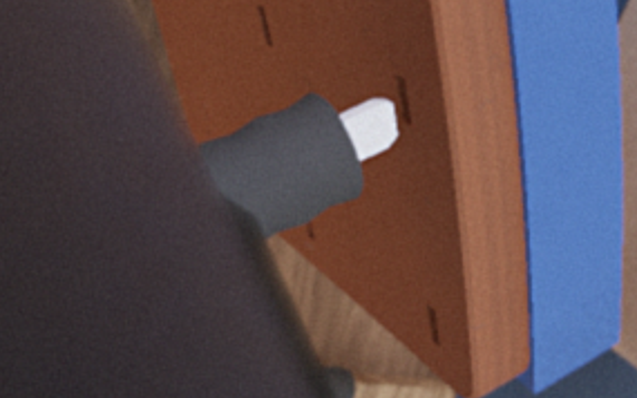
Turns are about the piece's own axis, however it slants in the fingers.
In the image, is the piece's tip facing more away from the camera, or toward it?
away

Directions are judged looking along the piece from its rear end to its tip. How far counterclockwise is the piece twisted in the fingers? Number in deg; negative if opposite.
-21

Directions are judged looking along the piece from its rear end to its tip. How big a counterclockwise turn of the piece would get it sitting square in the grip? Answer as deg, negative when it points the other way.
+21
